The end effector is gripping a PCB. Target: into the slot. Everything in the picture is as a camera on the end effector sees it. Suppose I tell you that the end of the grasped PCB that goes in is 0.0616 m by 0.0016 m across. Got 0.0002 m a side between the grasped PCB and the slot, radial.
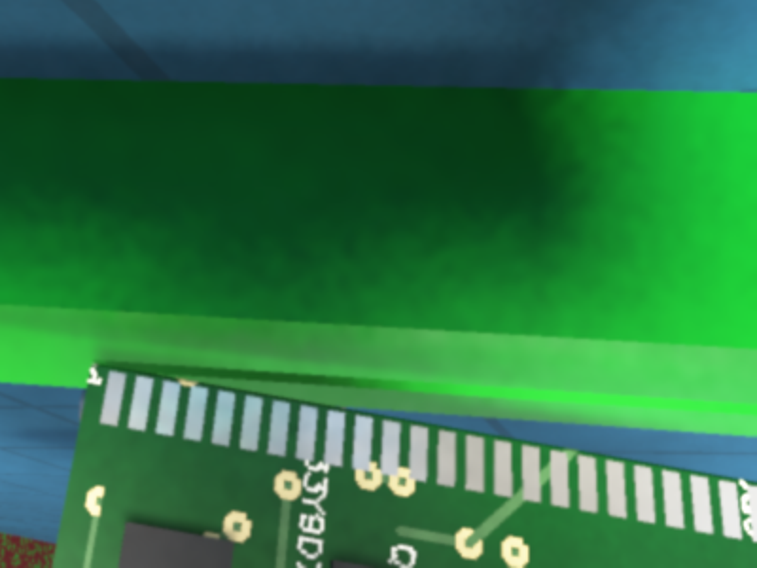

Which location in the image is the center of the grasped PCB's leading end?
[509, 439]

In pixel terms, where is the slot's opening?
[495, 392]

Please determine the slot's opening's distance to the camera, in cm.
7.8 cm

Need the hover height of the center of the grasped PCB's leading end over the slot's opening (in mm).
4.0 mm

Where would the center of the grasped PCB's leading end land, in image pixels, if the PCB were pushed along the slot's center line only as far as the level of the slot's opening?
[504, 383]

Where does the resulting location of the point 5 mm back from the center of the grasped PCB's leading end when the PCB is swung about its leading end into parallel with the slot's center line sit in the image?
[516, 514]

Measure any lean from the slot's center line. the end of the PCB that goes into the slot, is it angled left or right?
right

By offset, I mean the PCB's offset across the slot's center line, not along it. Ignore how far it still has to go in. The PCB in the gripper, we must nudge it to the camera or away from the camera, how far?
Away from the camera, 2.9 mm.

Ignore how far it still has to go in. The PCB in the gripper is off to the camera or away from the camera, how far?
To the camera, 2.9 mm.

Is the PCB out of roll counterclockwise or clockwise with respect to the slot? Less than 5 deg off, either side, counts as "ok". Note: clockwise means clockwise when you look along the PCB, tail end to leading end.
Clockwise

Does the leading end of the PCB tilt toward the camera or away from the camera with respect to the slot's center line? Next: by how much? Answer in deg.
Toward, 2 deg

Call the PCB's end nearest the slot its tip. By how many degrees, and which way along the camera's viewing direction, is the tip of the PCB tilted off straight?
2° toward the camera
